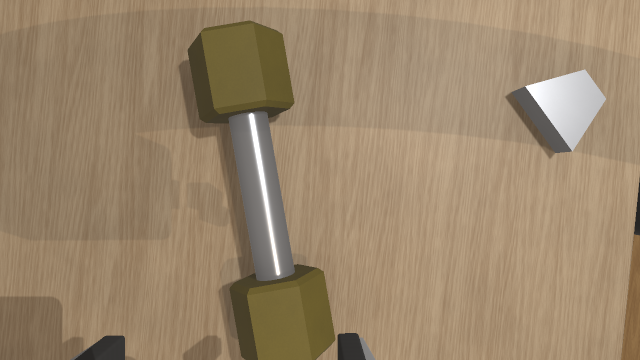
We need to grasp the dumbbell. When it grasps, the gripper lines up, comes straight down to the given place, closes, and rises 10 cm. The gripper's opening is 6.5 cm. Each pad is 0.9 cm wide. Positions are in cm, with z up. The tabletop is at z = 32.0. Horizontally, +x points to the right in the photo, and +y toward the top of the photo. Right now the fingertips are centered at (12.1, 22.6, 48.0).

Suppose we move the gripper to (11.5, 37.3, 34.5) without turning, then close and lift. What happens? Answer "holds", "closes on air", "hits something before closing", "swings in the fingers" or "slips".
slips

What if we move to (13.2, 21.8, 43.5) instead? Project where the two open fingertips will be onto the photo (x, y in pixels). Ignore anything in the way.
(199, 327) and (356, 325)

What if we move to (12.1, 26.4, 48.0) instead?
(125, 229) and (337, 228)
